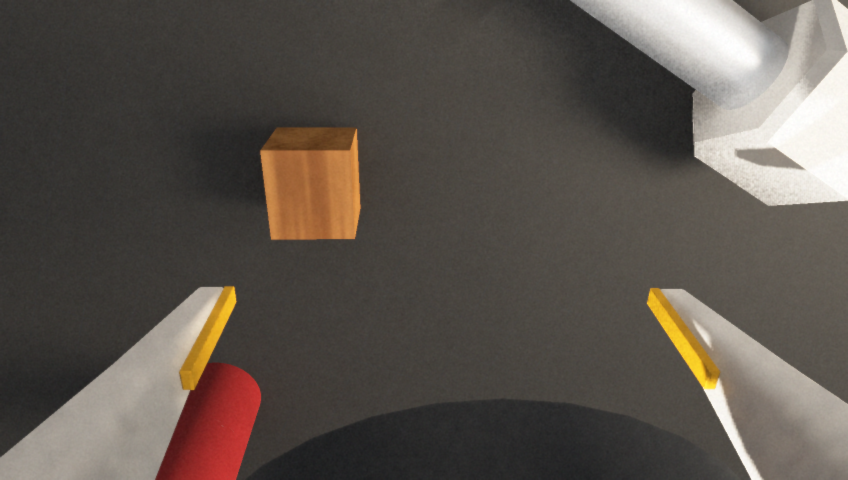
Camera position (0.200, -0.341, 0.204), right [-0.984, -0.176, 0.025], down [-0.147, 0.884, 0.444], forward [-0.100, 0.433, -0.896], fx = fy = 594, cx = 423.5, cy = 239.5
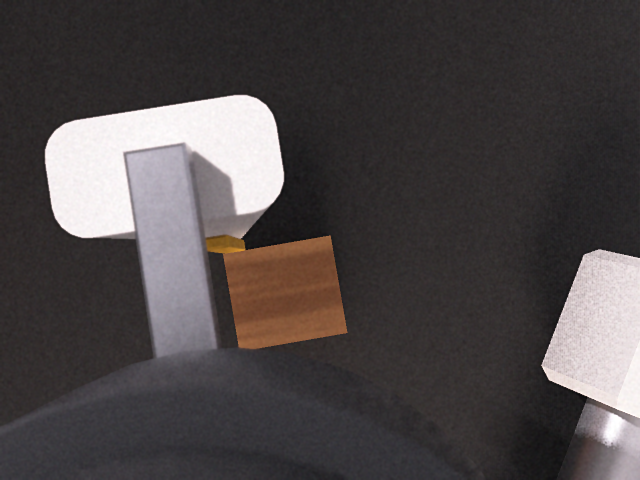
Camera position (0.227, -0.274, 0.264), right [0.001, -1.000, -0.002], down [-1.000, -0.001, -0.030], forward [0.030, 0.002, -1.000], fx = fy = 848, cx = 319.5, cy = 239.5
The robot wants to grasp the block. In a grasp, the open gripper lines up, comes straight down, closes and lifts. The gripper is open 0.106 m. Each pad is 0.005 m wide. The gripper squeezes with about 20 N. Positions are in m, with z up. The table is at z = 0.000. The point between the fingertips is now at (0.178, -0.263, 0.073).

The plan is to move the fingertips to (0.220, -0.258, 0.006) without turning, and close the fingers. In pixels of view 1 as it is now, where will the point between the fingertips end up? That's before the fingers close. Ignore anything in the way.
(313, 189)

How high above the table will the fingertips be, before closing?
0.006 m

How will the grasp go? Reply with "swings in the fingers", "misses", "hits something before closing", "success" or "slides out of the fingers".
success

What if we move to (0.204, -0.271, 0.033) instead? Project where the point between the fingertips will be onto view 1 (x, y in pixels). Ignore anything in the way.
(357, 191)

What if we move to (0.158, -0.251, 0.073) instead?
(506, 342)

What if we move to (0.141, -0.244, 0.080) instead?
(568, 387)

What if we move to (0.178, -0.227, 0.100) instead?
(421, 479)

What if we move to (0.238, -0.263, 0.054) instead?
(224, 227)

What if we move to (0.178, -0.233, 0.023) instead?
(420, 291)

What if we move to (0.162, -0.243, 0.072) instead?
(486, 362)
